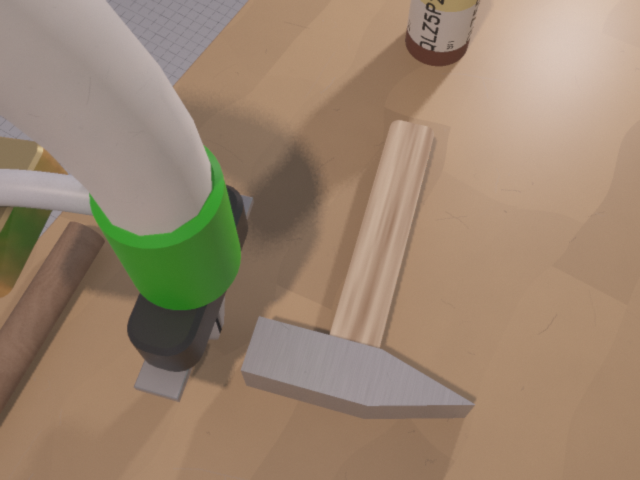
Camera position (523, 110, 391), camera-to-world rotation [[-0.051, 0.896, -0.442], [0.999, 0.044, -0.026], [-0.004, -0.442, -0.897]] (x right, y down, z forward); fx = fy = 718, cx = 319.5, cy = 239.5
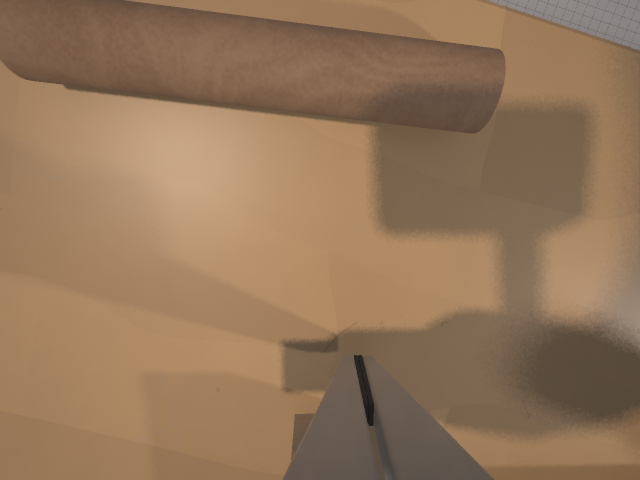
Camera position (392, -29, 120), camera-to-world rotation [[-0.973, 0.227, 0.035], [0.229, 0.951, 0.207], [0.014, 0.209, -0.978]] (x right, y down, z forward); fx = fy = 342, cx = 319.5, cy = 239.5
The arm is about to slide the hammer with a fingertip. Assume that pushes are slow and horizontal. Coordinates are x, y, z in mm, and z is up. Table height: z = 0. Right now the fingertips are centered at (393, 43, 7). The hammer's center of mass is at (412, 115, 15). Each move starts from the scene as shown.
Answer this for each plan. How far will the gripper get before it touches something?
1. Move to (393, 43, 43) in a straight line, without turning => All the way
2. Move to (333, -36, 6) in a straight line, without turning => About 85 mm
